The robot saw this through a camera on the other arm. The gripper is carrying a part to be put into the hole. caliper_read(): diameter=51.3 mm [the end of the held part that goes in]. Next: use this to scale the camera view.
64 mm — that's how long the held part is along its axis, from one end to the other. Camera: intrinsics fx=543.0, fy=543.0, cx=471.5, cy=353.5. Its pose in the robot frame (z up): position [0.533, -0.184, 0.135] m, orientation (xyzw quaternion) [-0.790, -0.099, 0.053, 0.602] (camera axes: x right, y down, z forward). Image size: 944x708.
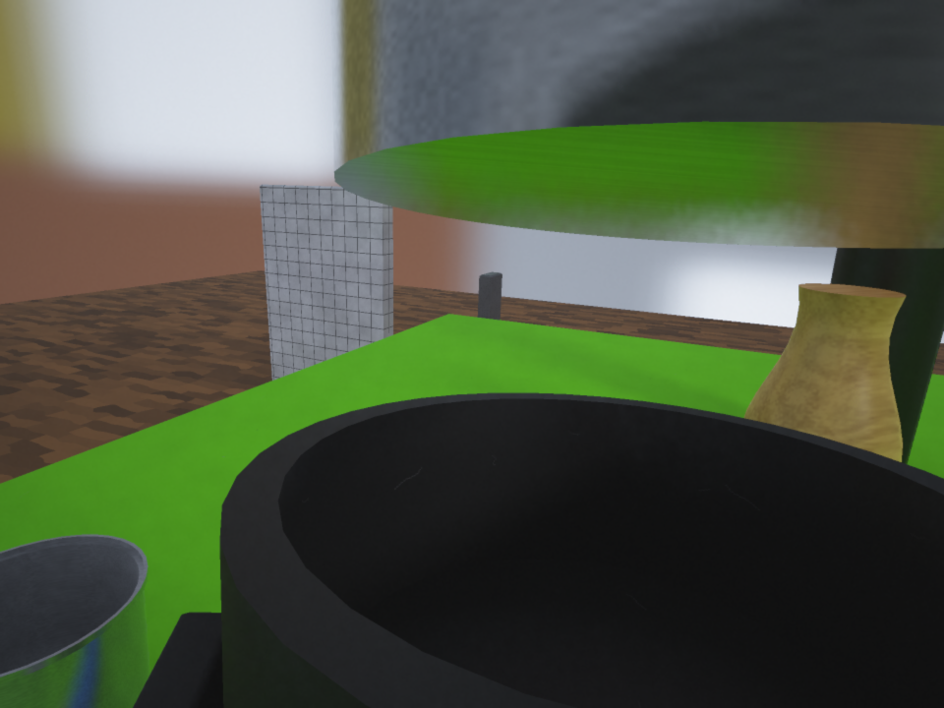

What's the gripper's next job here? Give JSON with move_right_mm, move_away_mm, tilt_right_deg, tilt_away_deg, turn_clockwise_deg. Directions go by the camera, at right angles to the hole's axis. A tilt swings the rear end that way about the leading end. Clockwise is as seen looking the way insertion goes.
{"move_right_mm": -4.3, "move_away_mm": 7.8, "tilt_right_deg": -2, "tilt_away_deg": 0, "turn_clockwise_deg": 0}
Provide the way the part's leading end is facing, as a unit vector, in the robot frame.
[-0.02, -0.12, -0.99]
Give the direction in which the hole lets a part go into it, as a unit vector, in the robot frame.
[0.02, -0.12, -0.99]
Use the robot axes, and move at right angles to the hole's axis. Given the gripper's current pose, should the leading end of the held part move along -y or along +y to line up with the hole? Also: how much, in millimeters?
8.1 mm +y
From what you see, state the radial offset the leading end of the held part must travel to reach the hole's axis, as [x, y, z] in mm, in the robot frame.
[-3.4, 8.1, -1.1]
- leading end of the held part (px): [693, 217]
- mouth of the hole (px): [614, 473]
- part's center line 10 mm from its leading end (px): [714, 72]
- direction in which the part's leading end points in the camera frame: [-0.08, 0.98, 0.16]
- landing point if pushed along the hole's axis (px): [662, 514]
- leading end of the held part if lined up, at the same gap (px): [636, 226]
